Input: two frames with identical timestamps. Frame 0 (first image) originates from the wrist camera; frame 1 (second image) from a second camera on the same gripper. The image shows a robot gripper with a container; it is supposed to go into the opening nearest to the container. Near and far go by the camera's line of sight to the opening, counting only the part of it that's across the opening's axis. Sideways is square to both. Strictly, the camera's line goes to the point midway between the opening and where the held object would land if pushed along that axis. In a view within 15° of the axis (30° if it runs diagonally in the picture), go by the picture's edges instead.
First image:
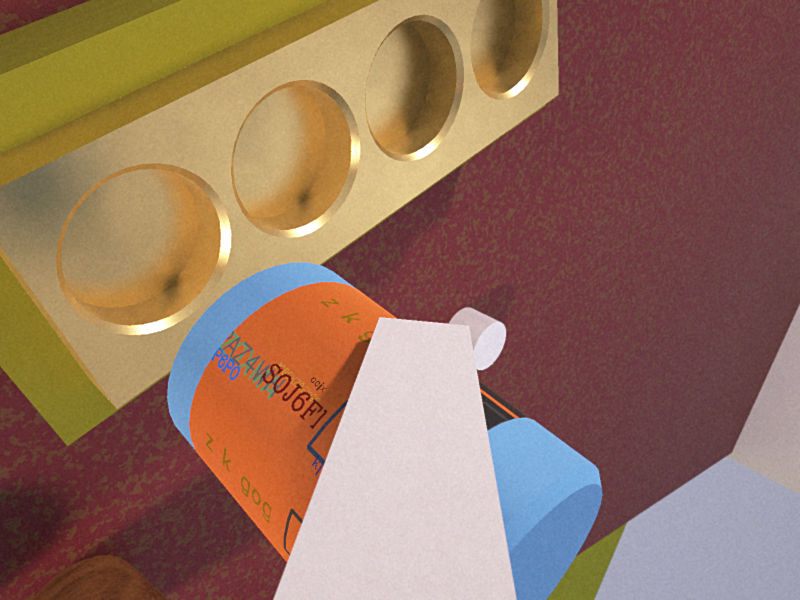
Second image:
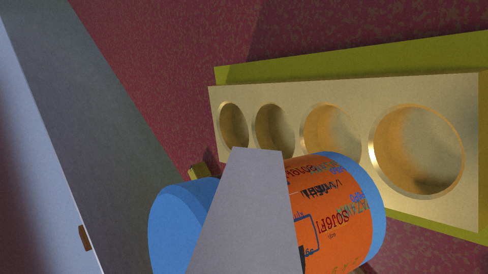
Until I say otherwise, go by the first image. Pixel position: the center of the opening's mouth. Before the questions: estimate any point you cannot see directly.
[151, 252]

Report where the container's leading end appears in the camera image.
[264, 353]

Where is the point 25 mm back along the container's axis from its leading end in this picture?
[338, 424]

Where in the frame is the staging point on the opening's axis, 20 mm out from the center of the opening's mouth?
[187, 277]

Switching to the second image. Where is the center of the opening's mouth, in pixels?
[411, 152]

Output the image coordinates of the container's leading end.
[335, 206]

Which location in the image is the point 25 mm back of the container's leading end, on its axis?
[290, 224]

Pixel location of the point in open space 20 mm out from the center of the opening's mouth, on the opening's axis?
[388, 162]

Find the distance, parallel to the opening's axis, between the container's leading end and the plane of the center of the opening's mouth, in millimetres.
65.5 mm

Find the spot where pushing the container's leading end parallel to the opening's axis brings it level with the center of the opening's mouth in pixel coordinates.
[423, 162]

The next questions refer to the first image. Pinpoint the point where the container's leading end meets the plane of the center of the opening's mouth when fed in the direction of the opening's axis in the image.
[125, 251]

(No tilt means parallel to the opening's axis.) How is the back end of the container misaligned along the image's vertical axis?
Tilted down

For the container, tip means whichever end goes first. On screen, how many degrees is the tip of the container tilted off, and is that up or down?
5°, up

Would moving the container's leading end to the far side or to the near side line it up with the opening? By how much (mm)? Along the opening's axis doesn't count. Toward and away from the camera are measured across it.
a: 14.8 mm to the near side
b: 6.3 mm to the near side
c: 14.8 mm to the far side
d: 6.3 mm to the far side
d

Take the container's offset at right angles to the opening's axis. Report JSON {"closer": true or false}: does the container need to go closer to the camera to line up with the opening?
{"closer": false}

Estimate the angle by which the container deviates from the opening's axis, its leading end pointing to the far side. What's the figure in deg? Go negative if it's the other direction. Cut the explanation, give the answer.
-5

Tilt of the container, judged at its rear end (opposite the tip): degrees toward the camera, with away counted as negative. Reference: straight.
-5°
